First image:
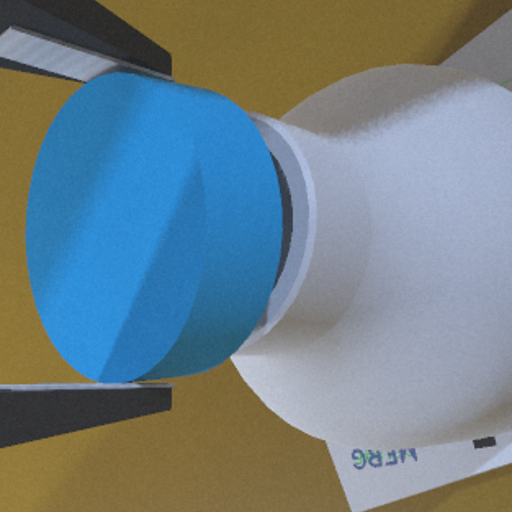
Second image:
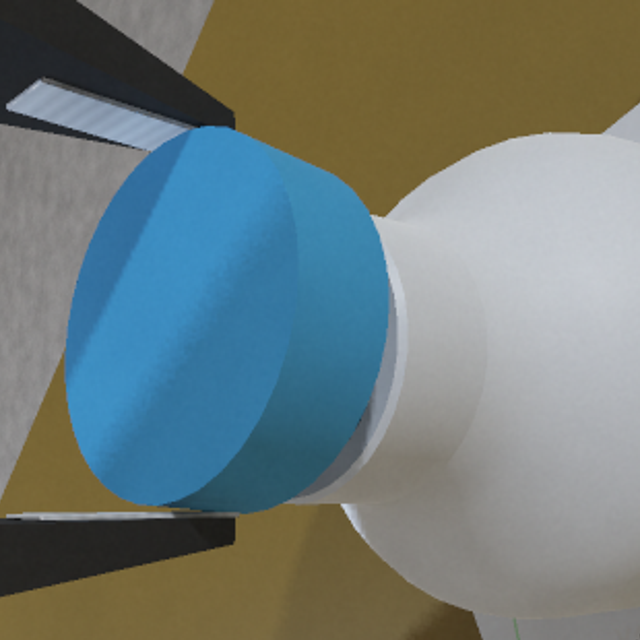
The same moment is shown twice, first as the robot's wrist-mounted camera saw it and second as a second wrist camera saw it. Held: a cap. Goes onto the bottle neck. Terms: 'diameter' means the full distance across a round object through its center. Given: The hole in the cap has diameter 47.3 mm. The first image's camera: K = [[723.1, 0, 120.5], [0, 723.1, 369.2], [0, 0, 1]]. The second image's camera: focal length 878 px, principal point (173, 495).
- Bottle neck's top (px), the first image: (210, 234)
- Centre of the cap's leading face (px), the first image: (174, 236)
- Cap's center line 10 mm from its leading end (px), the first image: (130, 234)
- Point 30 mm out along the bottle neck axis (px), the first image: (83, 211)
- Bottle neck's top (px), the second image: (287, 356)
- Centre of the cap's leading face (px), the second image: (251, 341)
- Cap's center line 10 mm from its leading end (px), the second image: (198, 328)
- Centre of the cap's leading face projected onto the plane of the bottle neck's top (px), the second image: (293, 347)
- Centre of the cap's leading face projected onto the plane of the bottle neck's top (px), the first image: (205, 241)

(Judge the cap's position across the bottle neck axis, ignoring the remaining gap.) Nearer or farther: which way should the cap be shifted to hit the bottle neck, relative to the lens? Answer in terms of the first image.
Nearer

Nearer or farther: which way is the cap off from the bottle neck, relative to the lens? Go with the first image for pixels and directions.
Farther

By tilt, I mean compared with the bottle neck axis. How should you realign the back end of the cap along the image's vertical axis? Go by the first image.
Tilt it up

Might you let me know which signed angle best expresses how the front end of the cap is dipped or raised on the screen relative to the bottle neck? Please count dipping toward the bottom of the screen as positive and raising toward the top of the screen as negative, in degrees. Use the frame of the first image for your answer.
-5°

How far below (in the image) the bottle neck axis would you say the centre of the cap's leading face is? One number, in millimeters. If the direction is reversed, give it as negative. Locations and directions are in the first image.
2

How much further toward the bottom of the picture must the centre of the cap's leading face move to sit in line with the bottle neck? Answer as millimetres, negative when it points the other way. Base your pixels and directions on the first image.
-2

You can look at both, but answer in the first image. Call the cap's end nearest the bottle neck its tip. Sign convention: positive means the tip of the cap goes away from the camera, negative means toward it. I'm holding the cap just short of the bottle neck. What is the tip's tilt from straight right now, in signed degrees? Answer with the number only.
-2

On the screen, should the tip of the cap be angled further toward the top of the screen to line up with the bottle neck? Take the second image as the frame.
Yes
